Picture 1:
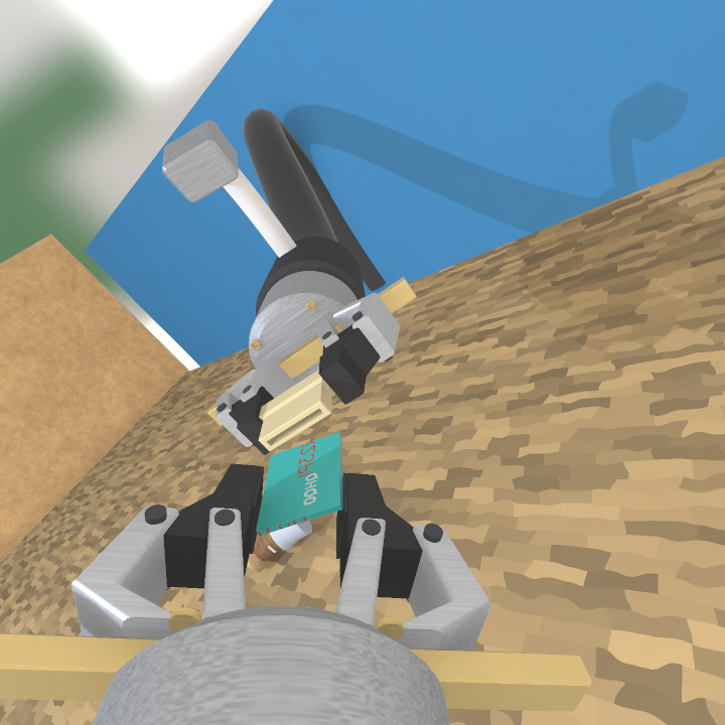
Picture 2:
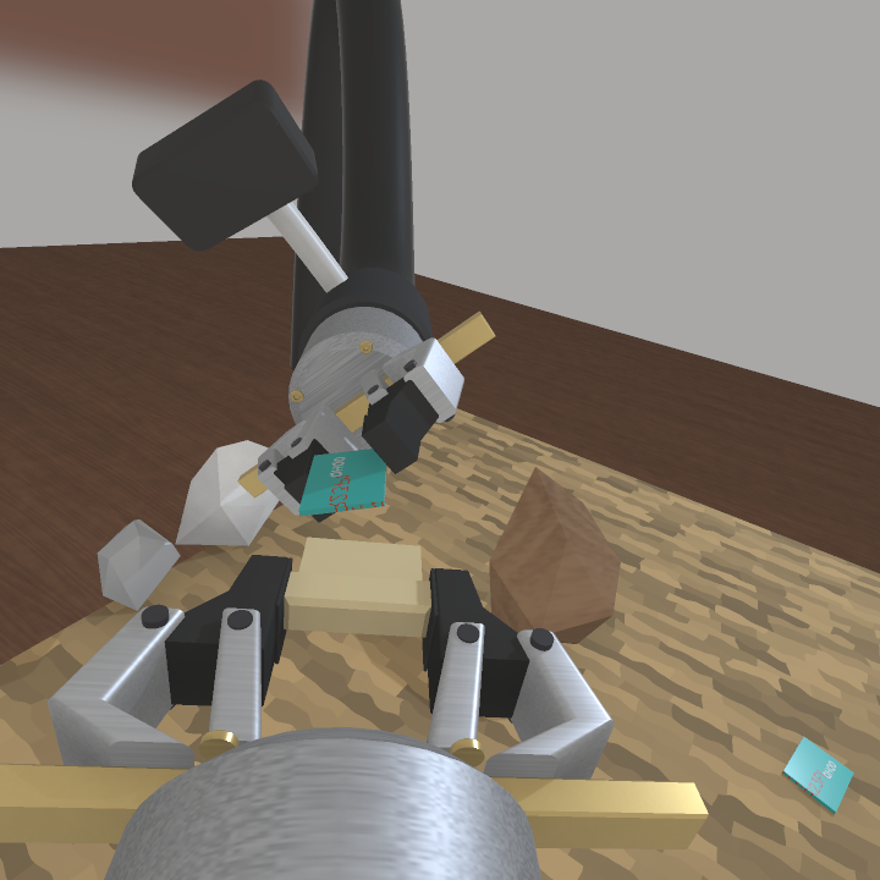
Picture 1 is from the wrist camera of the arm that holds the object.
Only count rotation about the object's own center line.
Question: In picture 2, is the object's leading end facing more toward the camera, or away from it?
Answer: toward
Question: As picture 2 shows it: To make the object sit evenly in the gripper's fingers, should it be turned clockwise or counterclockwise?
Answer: counterclockwise
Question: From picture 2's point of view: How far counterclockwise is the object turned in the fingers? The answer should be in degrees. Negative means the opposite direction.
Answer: -28.8
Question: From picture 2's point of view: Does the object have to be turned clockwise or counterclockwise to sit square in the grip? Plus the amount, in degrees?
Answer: 28.8° counterclockwise
